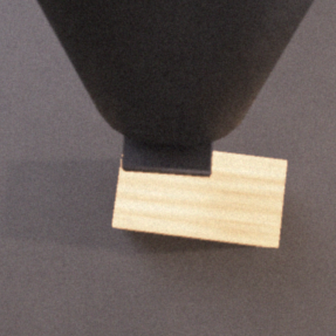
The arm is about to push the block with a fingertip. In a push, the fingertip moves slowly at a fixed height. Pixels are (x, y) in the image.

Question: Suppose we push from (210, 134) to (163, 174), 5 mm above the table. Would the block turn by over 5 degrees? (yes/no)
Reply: yes
